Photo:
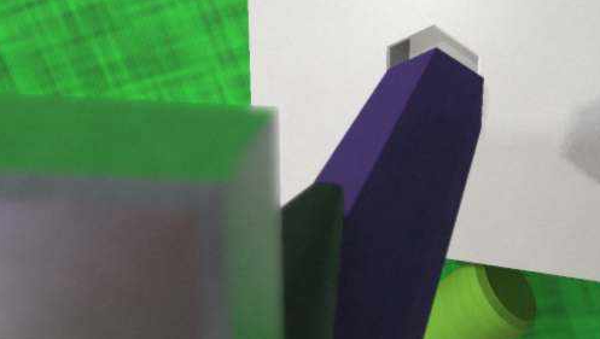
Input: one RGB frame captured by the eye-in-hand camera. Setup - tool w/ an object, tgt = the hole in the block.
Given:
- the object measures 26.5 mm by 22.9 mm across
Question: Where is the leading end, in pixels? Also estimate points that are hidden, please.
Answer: [434, 99]
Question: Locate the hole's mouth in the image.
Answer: [432, 77]
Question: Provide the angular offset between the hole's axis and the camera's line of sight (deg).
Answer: 22 deg
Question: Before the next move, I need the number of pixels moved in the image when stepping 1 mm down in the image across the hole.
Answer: 3.6
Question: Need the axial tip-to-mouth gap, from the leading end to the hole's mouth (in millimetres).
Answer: 18.7 mm
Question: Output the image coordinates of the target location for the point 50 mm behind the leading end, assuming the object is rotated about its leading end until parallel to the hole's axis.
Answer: [369, 192]
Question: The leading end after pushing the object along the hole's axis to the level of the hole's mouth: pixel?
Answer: [451, 75]
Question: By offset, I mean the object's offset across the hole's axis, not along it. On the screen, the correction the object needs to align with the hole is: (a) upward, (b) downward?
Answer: (b) downward
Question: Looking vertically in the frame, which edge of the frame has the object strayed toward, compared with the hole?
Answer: The top edge
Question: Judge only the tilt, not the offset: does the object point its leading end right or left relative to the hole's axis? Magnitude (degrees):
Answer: Left, 3 deg
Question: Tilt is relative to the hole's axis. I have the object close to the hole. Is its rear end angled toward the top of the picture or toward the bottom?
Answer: Bottom
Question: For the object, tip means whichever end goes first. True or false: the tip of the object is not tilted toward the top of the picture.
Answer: False
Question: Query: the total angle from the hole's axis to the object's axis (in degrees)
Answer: 5 deg
